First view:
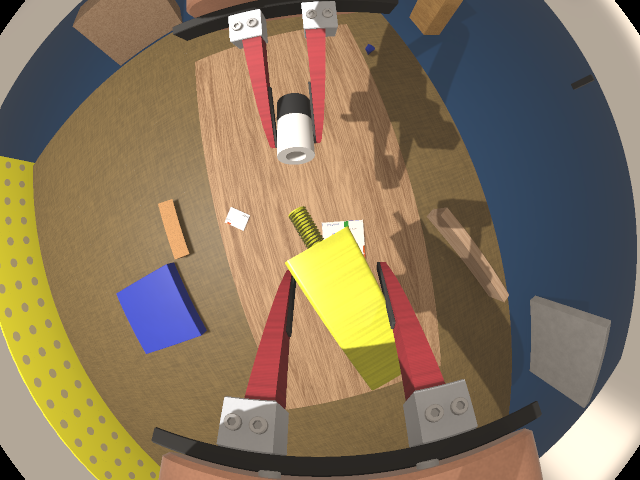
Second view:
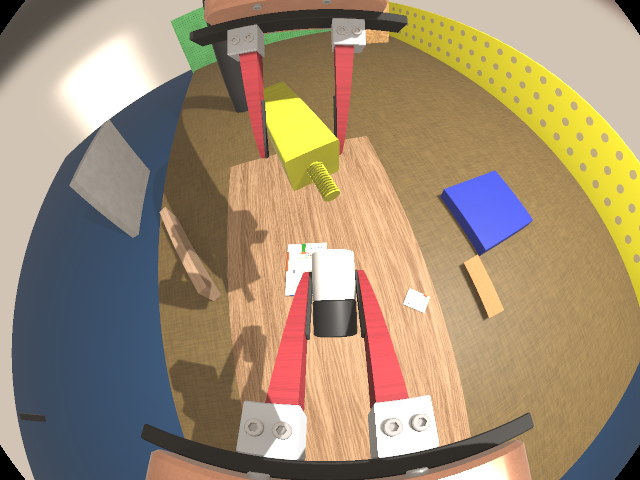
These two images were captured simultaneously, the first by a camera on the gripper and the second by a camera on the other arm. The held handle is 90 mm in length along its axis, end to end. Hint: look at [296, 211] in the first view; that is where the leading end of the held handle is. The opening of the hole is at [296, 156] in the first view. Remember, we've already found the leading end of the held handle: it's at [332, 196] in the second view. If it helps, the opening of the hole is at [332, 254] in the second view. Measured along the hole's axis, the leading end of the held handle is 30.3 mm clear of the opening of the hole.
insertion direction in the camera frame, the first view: [-0.08, -0.99, 0.13]
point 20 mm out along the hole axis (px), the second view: [330, 215]
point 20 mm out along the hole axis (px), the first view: [298, 191]
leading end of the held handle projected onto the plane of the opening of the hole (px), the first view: [293, 156]
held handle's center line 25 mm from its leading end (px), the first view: [322, 256]
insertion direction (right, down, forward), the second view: [0.03, 0.96, -0.29]

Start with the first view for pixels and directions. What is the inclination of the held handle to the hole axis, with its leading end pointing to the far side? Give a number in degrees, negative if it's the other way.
3

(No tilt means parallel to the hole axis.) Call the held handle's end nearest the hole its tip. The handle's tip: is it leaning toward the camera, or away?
away
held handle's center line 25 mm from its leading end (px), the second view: [311, 161]

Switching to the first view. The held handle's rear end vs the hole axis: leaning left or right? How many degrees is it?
25° right
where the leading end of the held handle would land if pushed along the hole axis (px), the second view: [335, 254]
